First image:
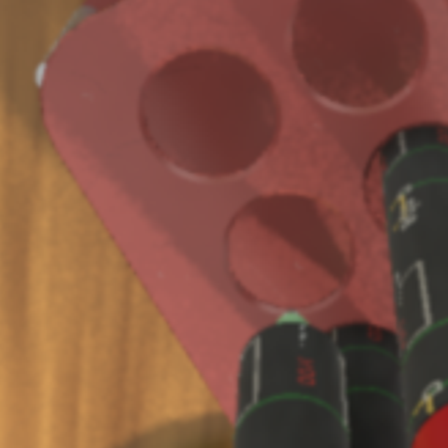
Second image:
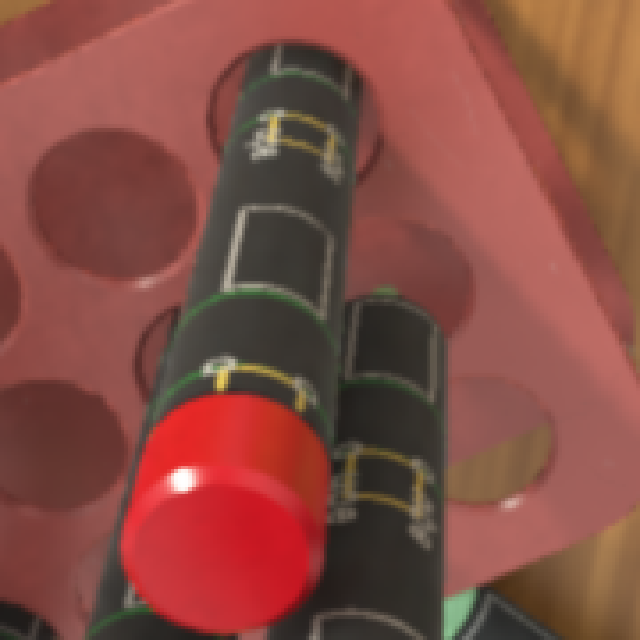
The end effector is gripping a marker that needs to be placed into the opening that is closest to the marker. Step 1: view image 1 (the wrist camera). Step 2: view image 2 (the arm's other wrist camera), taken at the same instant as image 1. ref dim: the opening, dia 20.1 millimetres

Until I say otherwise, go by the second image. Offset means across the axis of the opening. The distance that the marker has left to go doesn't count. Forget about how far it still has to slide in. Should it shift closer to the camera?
No

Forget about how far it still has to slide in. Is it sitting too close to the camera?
Yes

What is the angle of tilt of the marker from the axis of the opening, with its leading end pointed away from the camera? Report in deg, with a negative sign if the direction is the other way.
0.9

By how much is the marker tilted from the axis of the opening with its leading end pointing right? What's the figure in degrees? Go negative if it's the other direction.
1.2

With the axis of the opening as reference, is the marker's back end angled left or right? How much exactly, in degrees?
Left, 1.2°

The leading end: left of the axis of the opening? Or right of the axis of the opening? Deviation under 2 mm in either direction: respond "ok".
ok

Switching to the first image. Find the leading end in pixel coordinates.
[291, 313]

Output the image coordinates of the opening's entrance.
[289, 254]

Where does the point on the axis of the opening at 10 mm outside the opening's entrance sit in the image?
[288, 278]

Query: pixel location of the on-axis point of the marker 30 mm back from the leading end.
[291, 406]

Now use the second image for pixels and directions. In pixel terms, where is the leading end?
[387, 289]

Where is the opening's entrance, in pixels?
[391, 293]

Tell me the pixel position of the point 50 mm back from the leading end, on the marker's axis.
[369, 490]

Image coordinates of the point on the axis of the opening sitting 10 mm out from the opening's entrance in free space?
[390, 326]

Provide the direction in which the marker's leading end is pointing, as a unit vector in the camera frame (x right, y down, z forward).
[-0.07, -0.45, 0.89]

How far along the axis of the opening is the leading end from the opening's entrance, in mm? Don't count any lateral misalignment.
11 mm

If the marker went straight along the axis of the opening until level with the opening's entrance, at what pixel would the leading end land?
[388, 254]

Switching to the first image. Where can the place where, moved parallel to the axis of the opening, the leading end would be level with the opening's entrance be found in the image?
[293, 285]
